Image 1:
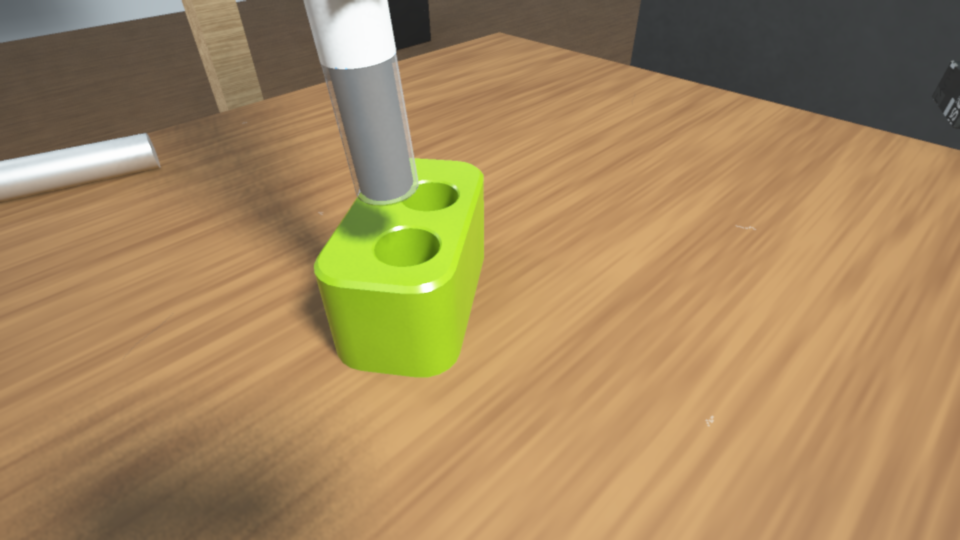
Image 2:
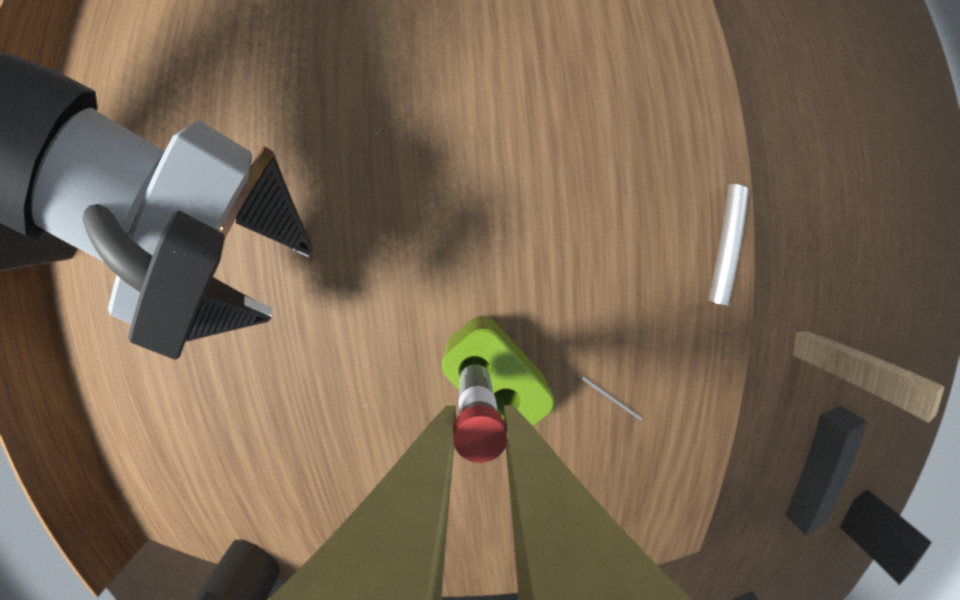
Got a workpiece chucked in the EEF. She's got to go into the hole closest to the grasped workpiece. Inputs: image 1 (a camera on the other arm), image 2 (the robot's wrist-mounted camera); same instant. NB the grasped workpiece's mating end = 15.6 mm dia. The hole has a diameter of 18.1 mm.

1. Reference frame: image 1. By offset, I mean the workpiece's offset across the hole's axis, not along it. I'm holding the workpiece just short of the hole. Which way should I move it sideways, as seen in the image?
Right.
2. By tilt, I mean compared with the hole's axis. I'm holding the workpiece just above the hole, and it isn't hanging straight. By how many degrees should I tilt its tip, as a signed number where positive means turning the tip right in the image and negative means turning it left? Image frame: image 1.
-4°
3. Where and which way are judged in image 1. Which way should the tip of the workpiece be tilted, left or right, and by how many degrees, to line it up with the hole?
Left, 4 degrees
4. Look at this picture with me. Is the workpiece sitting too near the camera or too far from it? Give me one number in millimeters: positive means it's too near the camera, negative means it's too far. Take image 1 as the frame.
+1.4 mm
